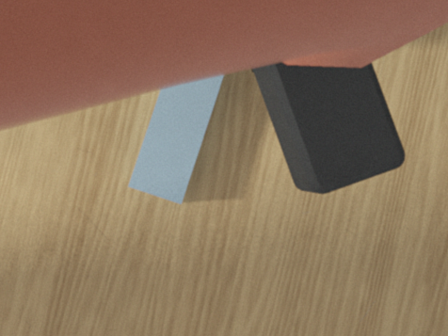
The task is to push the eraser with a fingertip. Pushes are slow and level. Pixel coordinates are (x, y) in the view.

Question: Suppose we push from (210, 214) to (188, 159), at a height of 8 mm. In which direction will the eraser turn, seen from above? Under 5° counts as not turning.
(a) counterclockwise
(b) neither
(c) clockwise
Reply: c
